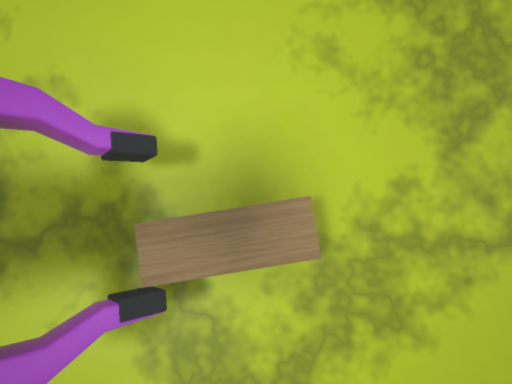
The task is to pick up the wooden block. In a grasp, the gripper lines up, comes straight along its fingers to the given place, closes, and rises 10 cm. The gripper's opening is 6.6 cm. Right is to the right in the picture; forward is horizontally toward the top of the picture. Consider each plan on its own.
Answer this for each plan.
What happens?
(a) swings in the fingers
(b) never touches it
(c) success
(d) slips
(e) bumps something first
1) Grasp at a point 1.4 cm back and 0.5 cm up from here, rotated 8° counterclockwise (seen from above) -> d
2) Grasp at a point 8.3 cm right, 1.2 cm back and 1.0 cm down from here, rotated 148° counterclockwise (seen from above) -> d
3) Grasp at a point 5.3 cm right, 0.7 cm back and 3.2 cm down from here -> e
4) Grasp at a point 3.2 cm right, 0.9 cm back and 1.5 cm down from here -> c
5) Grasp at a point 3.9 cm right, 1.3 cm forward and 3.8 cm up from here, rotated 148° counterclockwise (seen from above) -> b
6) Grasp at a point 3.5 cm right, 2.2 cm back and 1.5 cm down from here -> c
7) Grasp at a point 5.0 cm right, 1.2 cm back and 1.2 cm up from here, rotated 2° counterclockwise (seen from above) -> b
